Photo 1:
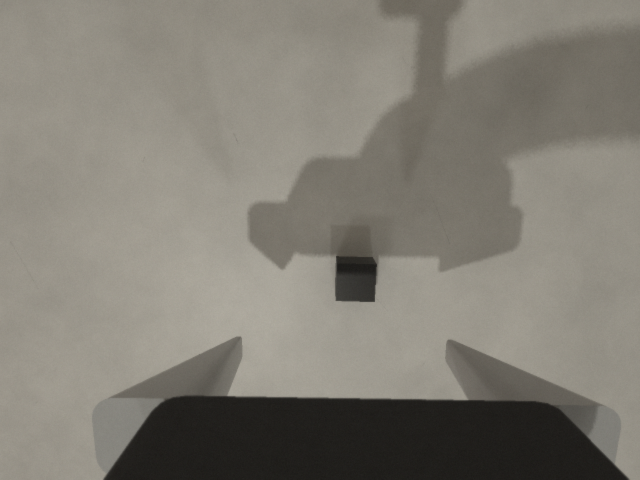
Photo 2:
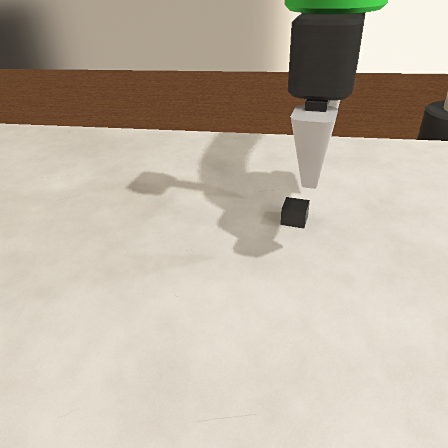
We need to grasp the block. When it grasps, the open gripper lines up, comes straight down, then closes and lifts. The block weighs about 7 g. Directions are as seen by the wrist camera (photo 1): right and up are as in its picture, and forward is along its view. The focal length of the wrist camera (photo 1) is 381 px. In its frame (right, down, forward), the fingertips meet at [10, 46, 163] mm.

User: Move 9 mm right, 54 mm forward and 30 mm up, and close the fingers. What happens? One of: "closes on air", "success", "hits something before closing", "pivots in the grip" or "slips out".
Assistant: success

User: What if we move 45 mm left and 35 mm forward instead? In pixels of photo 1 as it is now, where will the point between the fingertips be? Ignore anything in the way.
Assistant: [252, 329]

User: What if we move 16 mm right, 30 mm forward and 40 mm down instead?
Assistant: [372, 410]

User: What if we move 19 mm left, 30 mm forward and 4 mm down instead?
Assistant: [302, 339]
